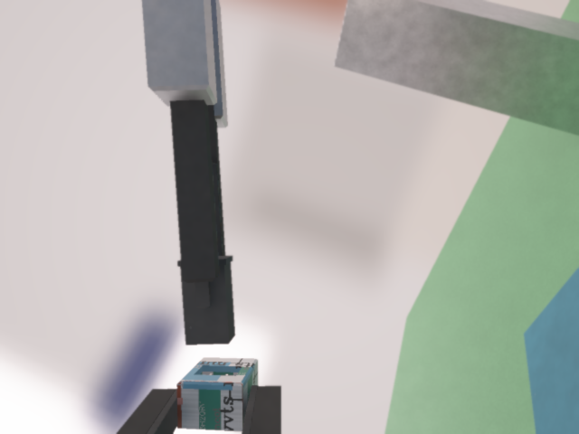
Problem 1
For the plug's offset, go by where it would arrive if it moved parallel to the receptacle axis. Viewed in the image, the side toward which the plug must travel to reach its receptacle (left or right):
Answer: Right
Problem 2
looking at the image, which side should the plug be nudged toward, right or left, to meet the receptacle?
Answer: right
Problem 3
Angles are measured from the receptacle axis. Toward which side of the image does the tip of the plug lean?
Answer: Right
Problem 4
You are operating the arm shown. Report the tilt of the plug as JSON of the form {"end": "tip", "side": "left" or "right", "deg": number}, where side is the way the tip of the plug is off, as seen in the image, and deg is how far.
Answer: {"end": "tip", "side": "right", "deg": 3}
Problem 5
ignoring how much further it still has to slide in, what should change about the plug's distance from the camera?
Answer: make it farther
